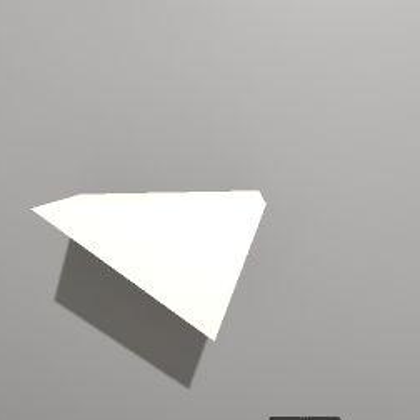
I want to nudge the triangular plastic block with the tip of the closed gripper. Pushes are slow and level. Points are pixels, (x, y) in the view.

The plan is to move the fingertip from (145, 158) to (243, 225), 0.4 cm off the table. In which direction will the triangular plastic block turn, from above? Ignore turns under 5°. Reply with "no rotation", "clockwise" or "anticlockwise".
clockwise
